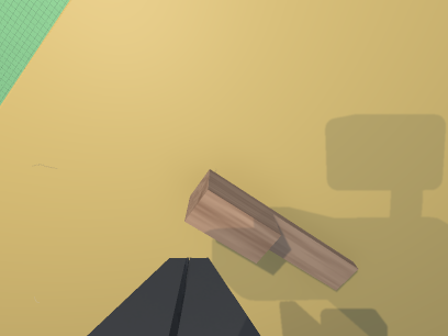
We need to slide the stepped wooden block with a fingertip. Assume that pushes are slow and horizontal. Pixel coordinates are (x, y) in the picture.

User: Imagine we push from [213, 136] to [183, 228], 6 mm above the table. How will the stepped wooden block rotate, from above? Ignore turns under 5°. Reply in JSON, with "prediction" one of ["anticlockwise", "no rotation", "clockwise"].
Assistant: {"prediction": "anticlockwise"}
